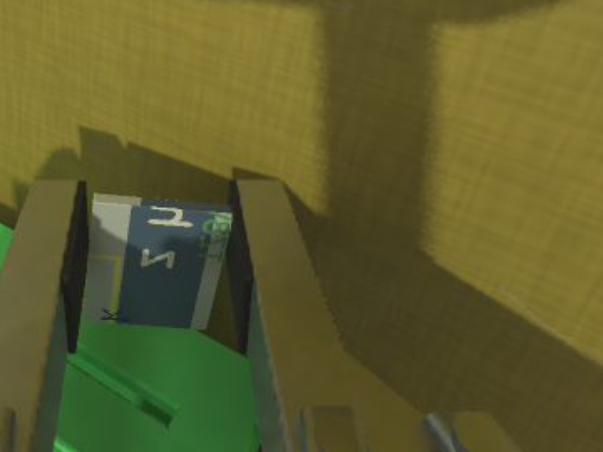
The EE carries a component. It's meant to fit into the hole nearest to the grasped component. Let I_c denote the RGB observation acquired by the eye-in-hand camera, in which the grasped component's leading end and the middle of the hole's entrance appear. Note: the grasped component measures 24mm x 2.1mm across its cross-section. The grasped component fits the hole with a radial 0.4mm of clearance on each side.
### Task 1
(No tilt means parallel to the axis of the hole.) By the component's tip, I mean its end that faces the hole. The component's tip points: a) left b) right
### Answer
a
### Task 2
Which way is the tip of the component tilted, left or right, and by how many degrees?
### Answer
Left, 6 degrees
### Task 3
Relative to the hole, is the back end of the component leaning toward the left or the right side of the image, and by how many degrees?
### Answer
Toward the right side, 6 degrees
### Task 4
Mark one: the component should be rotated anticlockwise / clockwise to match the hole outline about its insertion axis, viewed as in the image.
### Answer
clockwise
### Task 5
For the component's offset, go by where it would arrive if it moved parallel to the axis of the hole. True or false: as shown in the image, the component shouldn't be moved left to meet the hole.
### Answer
False
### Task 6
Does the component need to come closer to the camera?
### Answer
Yes.
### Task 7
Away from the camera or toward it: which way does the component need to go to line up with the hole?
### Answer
toward
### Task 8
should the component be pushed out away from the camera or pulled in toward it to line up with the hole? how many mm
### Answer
pulled in toward the camera, 5 mm
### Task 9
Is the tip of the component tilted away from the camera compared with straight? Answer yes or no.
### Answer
yes
